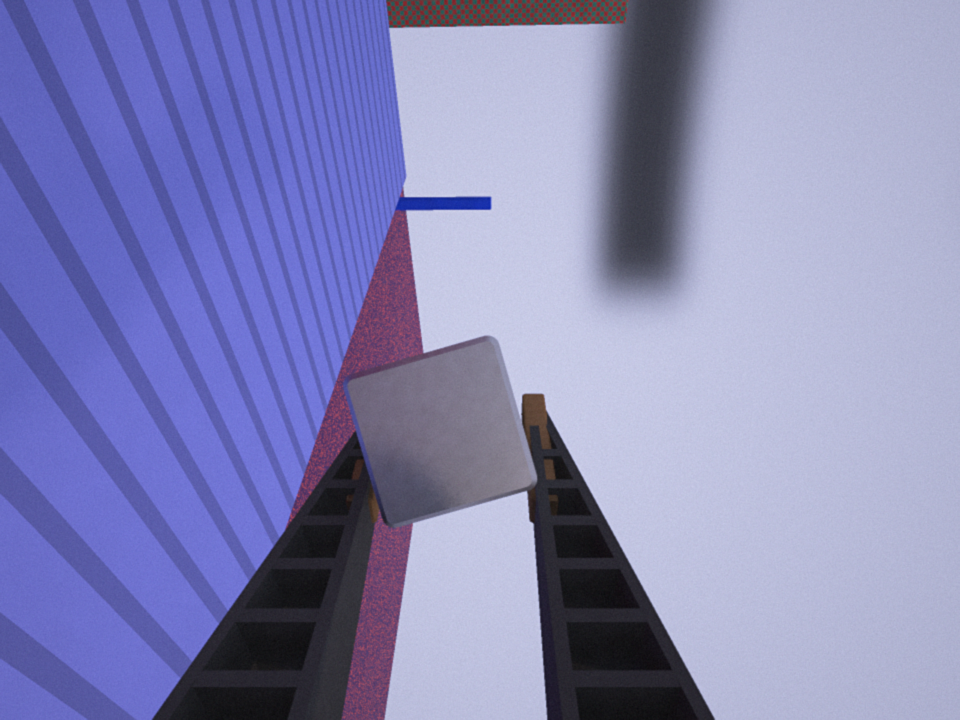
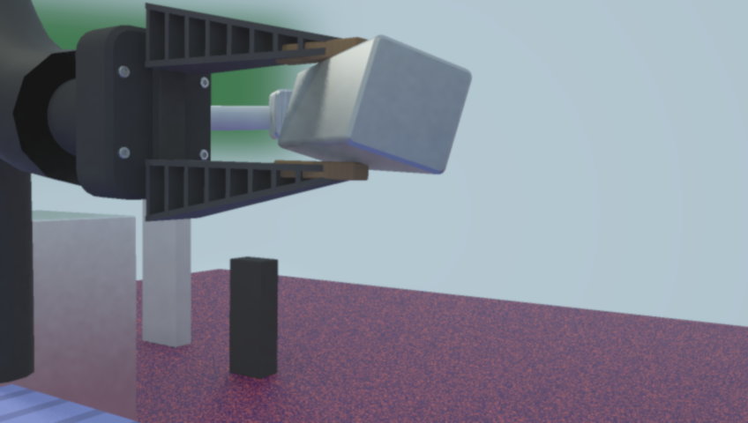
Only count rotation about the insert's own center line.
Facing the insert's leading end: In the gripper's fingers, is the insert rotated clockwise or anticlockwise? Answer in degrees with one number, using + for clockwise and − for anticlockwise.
16
